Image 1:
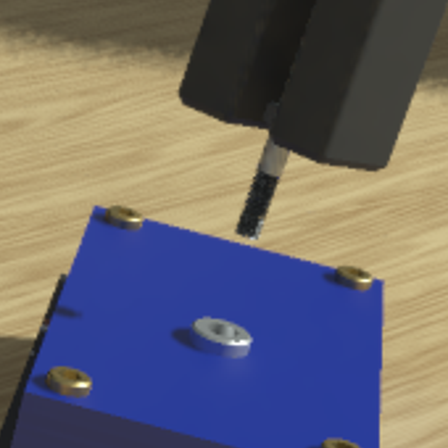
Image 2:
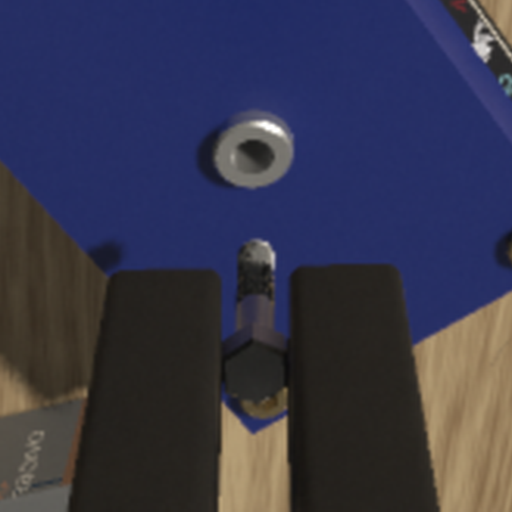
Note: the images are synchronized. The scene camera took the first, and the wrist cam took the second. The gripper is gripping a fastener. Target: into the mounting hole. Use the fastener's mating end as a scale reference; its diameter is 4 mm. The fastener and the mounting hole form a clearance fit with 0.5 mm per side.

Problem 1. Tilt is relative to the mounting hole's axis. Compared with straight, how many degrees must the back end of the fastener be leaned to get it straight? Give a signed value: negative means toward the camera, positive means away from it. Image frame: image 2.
+10°
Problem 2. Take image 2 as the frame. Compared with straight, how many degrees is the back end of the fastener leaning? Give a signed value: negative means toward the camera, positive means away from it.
-10°
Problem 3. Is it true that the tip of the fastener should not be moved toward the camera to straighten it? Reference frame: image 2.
No
